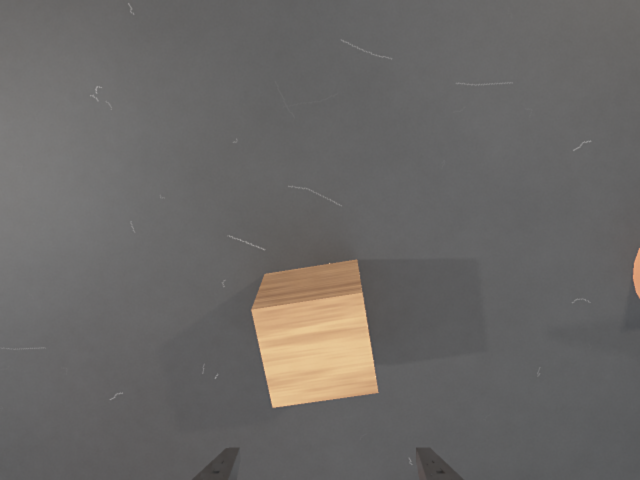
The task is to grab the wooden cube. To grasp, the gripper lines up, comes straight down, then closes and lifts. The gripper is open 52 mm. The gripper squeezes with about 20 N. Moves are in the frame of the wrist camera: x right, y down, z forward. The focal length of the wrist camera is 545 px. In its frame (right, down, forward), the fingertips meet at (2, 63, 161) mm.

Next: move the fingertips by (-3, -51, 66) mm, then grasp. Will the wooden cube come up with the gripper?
No

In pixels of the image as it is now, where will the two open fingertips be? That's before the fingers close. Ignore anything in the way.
(257, 269) and (381, 268)

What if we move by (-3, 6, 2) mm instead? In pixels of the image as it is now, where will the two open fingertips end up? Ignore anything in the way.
(231, 470) and (405, 470)
